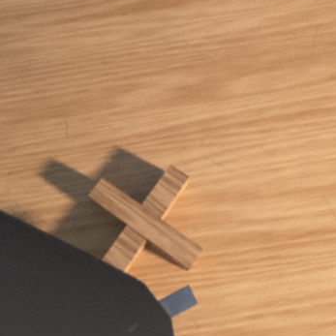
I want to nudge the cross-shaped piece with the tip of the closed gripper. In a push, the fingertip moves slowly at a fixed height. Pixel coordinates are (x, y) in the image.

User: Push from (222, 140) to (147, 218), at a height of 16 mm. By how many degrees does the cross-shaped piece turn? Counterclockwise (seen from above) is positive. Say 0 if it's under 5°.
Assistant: 0
